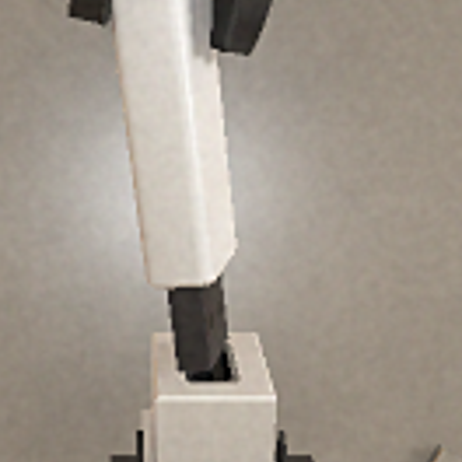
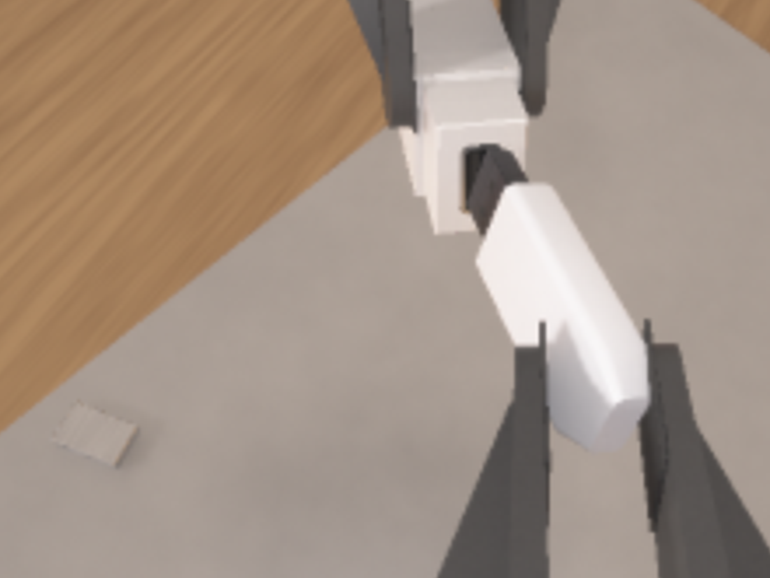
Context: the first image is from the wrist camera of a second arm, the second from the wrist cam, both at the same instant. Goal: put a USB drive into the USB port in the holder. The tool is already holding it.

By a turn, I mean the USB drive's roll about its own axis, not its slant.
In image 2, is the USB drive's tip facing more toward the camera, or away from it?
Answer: Away
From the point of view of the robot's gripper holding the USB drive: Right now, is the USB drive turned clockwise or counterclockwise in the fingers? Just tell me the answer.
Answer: Clockwise
